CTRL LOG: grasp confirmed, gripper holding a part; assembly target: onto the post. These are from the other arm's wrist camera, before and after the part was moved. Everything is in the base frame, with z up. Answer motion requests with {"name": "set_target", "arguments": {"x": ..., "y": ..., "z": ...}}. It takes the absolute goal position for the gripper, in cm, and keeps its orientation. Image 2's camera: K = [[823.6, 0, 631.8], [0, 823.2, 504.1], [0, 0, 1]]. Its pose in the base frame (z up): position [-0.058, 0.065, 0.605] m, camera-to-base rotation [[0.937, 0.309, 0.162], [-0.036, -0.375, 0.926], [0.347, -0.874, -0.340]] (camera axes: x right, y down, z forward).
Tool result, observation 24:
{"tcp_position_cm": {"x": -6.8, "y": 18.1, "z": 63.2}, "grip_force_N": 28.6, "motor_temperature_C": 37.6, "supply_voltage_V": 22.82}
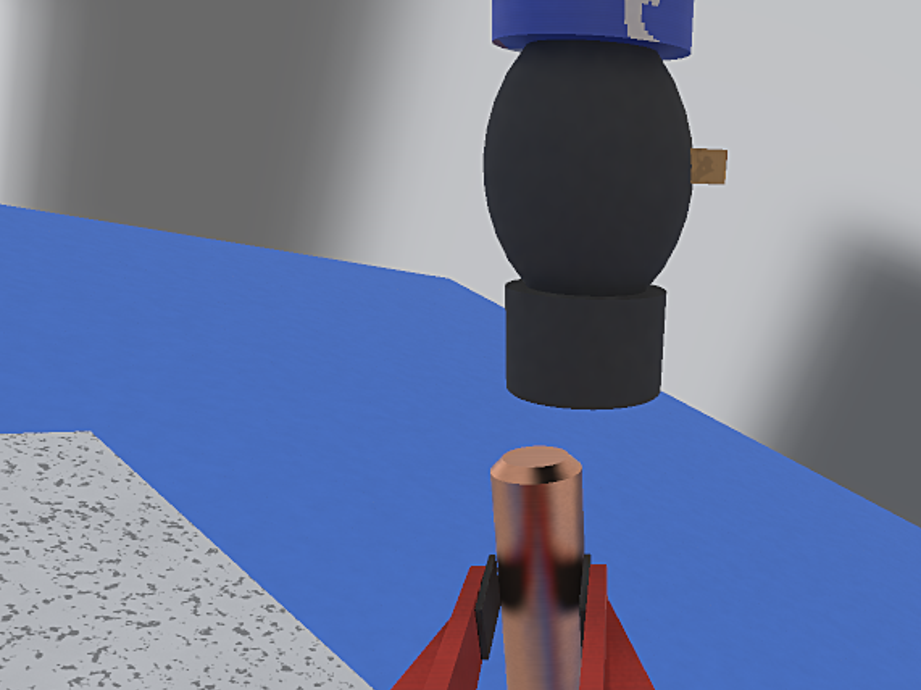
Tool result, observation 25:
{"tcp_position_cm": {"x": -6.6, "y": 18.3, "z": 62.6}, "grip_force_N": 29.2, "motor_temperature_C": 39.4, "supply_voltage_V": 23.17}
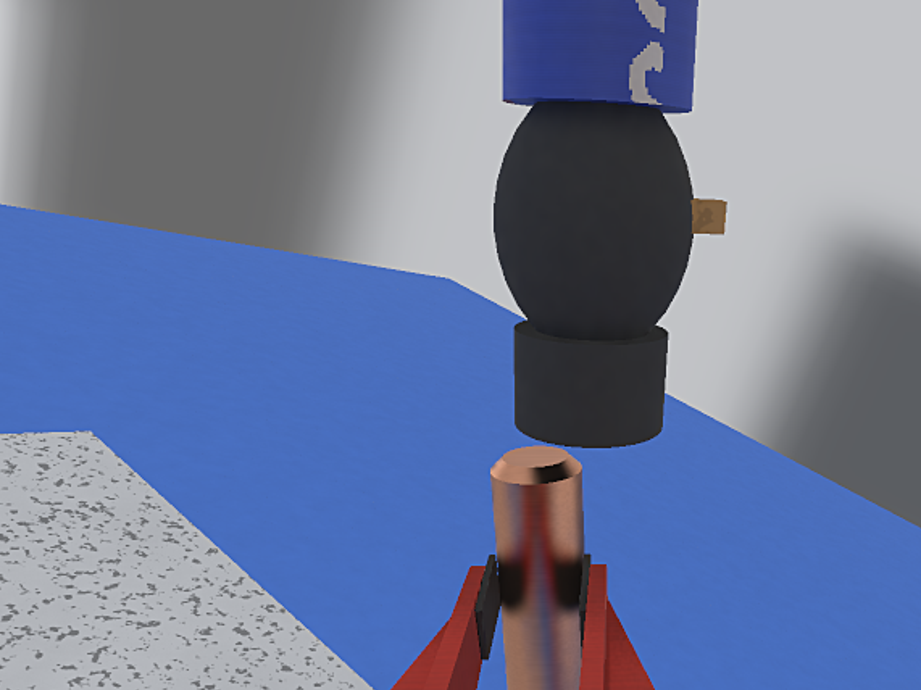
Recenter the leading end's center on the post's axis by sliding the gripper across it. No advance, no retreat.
{"name": "set_target", "arguments": {"x": -7.4, "y": 18.7, "z": 62.3}}
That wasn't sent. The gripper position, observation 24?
{"x": -6.8, "y": 18.1, "z": 63.2}
